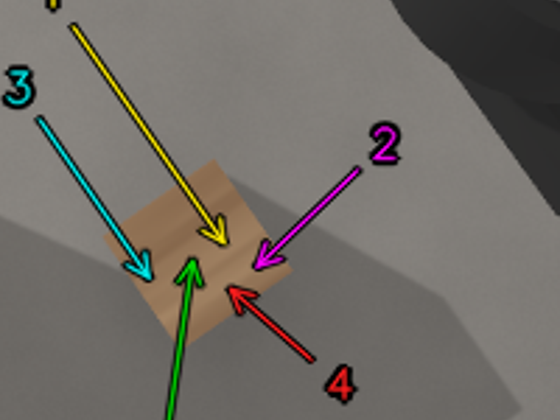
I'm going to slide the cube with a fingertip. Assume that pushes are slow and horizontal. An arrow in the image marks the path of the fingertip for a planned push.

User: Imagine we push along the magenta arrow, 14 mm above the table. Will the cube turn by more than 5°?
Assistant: Yes
